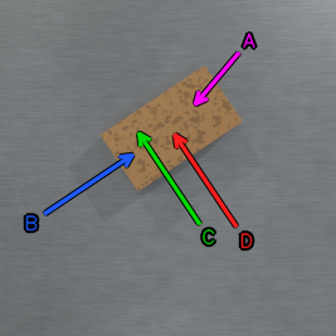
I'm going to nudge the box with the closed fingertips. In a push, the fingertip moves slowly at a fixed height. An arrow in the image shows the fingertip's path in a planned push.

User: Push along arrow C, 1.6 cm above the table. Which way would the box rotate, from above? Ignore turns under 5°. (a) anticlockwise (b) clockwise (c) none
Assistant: b
